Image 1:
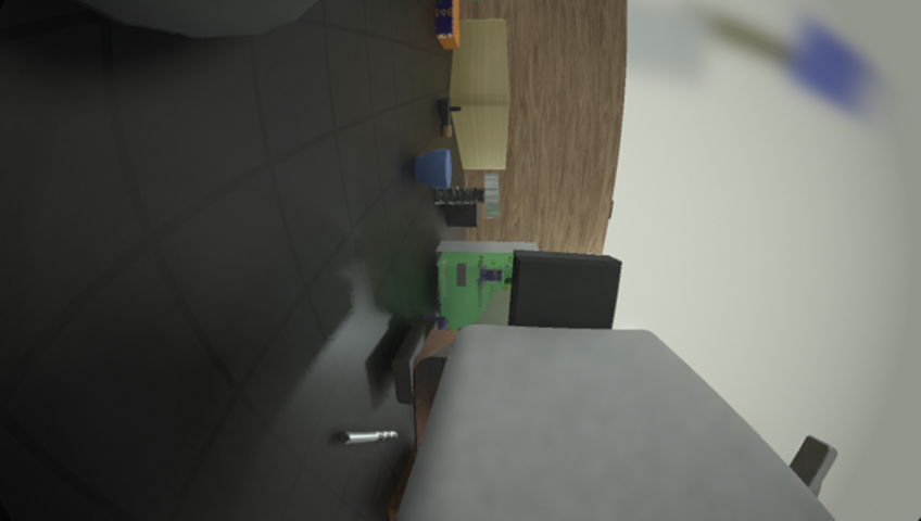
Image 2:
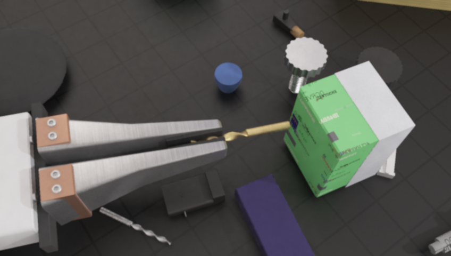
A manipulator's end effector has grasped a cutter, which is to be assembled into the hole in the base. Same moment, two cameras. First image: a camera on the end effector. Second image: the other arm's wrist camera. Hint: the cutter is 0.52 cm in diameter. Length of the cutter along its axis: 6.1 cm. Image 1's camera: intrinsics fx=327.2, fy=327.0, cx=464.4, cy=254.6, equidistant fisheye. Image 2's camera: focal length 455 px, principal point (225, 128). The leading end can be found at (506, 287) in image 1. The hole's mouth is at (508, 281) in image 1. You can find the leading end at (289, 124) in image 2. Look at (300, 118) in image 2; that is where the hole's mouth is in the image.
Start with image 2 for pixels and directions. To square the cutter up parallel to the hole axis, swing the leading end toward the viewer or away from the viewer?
Away

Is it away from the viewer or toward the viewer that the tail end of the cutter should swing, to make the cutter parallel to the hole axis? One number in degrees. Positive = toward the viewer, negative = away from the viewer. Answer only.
4

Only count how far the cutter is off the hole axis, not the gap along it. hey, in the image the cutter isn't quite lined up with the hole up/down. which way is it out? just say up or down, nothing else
down

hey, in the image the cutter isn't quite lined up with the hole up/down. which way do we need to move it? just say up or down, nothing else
up

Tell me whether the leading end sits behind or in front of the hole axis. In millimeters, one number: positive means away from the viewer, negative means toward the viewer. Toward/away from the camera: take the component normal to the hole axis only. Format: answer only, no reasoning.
0.8
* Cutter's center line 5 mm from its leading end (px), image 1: (507, 289)
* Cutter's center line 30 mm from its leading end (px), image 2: (241, 134)
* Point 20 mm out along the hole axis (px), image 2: (270, 130)
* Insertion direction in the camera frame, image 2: [0.91, -0.34, 0.22]
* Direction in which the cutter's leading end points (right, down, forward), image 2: [0.97, -0.19, 0.14]
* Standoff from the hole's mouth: 7.4 mm
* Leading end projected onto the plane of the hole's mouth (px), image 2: (300, 120)
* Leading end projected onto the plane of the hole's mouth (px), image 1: (506, 282)

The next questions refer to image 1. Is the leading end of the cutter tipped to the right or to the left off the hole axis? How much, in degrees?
Unclear from this view: somewhere between 7 degrees left and 23 degrees right. I'd look again from closer, or from another side.
